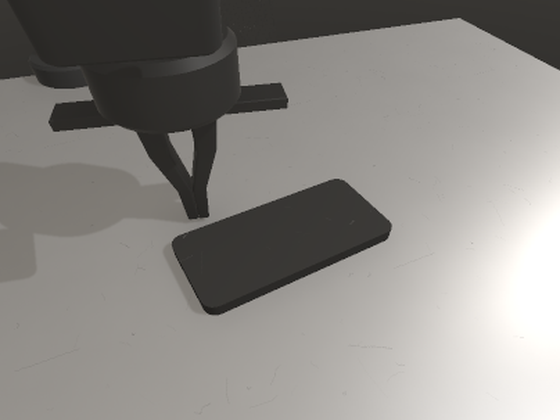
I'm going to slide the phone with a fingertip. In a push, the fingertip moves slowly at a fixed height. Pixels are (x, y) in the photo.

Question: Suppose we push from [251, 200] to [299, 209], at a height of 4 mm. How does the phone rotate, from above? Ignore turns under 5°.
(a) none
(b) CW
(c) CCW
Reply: b
